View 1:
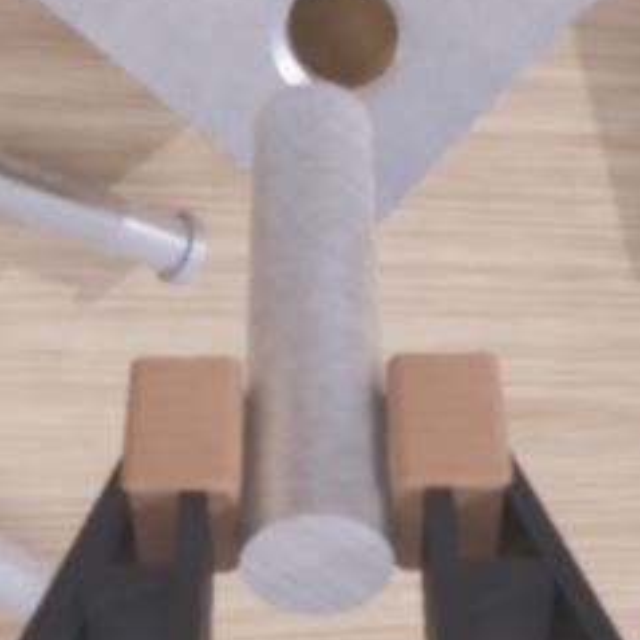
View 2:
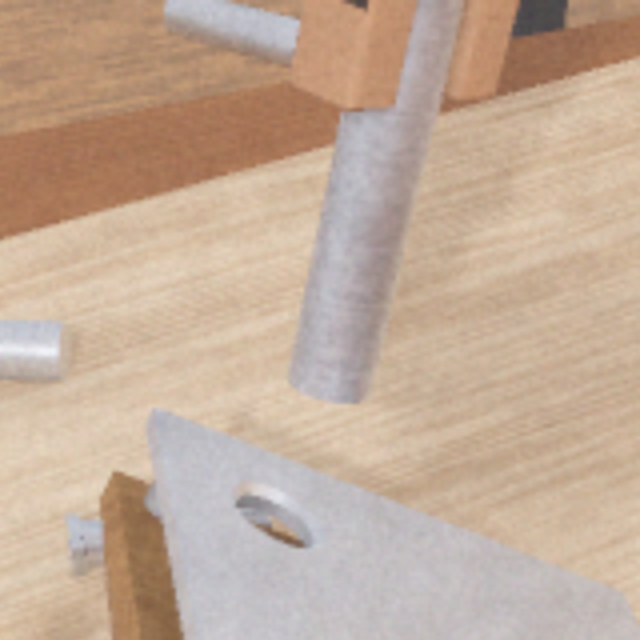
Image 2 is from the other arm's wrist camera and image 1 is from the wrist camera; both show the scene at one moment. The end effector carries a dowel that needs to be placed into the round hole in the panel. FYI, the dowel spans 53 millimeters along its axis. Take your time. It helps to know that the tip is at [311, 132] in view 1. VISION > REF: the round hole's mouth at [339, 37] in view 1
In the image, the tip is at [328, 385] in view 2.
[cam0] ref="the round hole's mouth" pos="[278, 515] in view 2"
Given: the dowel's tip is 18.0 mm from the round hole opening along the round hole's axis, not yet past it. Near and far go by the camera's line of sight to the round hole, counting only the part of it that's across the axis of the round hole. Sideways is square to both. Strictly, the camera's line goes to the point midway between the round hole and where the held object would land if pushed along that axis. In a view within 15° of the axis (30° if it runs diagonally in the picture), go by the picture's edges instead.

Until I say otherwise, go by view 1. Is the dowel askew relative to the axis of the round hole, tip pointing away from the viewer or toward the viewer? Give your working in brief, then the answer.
Tip at [311, 132]
50 mm back along its center line: [316, 535]
If it were straight, that would be at [199, 402]
The difference has a component of 91.7 px away from the viewer
At about 11.82 px/mm, that's 91.7 / 11.82 = 7.8 mm
Its rear end leans asin(7.8 / 50) = 9° that way, so its tip points toward the viewer
Final answer: Toward

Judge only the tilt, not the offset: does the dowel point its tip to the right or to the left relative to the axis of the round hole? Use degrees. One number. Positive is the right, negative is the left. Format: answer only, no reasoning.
-13

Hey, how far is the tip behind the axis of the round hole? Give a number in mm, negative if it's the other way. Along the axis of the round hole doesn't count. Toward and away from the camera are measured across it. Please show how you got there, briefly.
View 1: tip at [311, 132], round hole at [339, 37]
View 2: tip at [328, 385], round hole at [278, 515]
Let g be the gap along the axis, d the offset away from view 1's camera, and s the offset to the right in view 1
s ≈ 1.0 mm
In view 1 it looks 8.8 mm out along the axis: 0.34 g + 0.94 d - 0.01 s = 8.8
In view 2 it looks 17.0 mm out along the axis: 0.91 g + 0.31 d - 0.26 s = 17.0
Solving: g = 18.0 mm, d = 2.9 mm
Final answer: 2.9
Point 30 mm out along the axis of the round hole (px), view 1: [290, 151]
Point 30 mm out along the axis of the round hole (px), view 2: [391, 316]
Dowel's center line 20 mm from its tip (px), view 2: [364, 226]
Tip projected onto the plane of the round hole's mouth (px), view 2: [264, 501]
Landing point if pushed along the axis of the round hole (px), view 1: [338, 66]
